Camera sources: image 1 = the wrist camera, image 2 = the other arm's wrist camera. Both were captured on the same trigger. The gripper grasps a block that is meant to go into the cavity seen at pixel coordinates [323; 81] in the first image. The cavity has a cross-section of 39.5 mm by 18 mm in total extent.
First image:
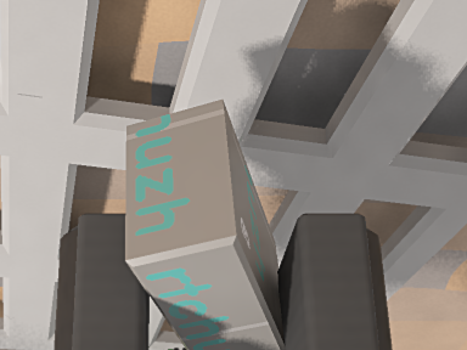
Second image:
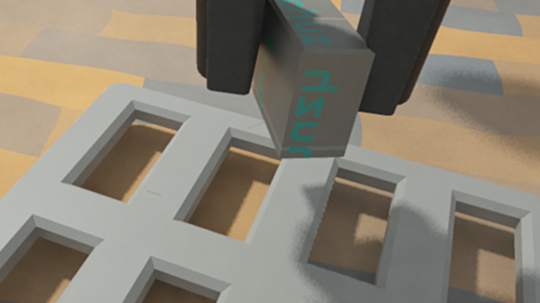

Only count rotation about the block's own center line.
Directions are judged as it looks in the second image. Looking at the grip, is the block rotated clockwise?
no
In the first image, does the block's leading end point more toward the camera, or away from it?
away
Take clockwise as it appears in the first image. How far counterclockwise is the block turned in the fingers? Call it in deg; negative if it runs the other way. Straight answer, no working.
19.0
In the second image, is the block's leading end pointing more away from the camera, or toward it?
away
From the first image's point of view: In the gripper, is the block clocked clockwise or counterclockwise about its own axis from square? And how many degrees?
counterclockwise, 19.0°
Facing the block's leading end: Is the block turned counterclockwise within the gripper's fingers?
no
